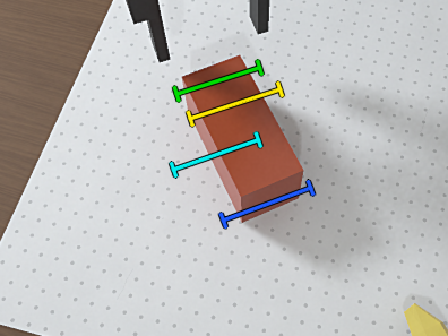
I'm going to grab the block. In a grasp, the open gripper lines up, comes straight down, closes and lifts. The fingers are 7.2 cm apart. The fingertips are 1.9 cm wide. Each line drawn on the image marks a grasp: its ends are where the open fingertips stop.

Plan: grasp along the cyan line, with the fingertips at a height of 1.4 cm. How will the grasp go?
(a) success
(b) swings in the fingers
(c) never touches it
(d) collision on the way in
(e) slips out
d
